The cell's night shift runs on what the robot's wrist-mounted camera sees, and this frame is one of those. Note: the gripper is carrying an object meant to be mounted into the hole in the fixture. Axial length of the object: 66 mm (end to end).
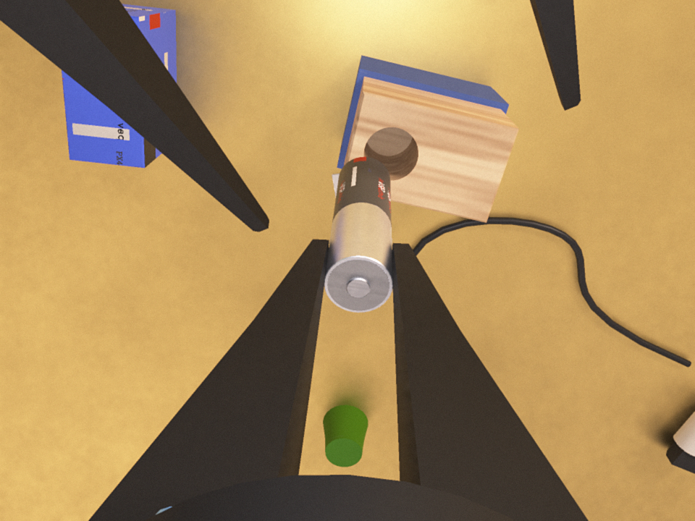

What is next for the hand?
Swing the object's rear end 8° to the near side, pivoting on its tip. Move the object 9.9 mm right and 3.7 mm to the near side. Then push it straight in.

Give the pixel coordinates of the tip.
[364, 180]

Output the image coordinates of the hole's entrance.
[391, 154]

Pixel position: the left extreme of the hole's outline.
[363, 155]

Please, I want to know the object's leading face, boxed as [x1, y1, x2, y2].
[338, 156, 390, 203]

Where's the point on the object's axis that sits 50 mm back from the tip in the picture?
[360, 255]

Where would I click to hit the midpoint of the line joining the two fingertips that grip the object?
[360, 247]

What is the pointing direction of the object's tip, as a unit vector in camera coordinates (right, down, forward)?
[0.05, -0.54, 0.84]

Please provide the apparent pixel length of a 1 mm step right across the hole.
2.6

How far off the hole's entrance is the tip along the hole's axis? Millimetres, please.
19.9 mm

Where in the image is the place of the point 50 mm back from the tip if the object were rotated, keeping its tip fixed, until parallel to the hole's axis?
[361, 234]

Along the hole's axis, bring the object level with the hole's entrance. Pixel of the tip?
[365, 164]
